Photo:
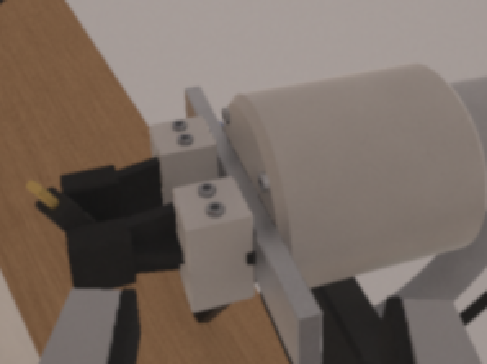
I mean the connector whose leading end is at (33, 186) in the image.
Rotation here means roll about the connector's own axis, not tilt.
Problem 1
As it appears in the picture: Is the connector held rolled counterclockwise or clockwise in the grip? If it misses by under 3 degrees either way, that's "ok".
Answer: counterclockwise

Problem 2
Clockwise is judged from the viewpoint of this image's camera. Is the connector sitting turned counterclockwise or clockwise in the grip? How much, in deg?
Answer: counterclockwise, 26 degrees

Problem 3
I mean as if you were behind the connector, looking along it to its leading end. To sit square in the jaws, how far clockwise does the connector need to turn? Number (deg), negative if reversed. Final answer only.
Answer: -26
